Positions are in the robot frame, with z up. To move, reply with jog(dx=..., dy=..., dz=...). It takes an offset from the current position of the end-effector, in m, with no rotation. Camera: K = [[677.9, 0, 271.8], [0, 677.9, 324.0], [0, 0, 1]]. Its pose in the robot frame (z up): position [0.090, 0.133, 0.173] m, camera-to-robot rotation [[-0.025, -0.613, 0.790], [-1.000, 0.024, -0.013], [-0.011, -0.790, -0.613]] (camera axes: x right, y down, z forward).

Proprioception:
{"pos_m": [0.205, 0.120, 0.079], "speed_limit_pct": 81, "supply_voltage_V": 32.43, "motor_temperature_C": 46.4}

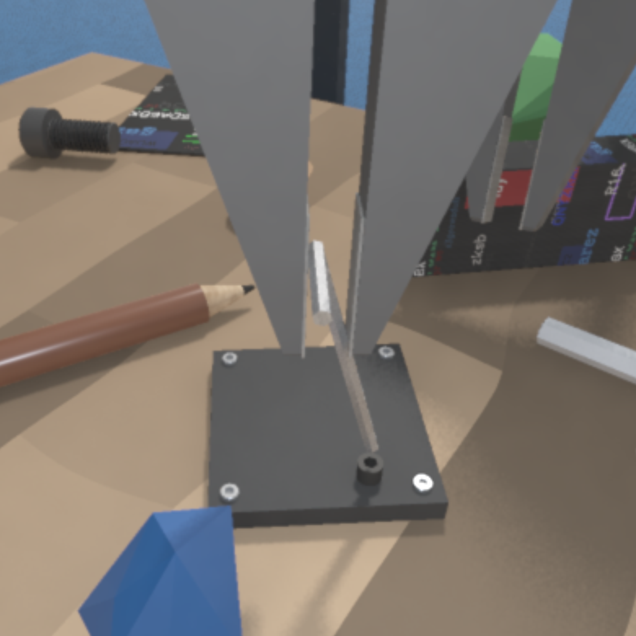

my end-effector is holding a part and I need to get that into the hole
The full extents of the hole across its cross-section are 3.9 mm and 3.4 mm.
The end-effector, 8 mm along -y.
jog(dx=0.000, dy=-0.008, dz=0.000)
